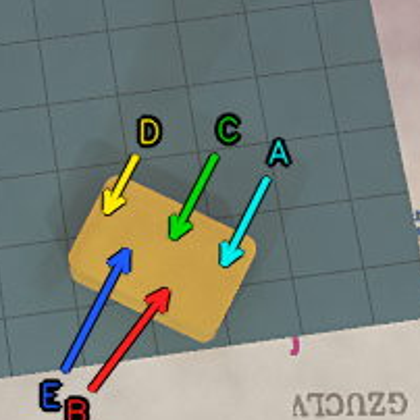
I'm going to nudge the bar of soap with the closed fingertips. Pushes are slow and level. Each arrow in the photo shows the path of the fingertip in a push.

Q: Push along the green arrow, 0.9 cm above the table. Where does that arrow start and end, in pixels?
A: From (214, 156) to (173, 236)

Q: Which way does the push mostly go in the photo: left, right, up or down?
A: down

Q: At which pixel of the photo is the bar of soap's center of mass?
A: (161, 259)

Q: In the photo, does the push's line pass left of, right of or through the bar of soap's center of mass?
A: Through it

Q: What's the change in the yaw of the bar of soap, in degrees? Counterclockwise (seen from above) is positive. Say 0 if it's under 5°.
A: 0
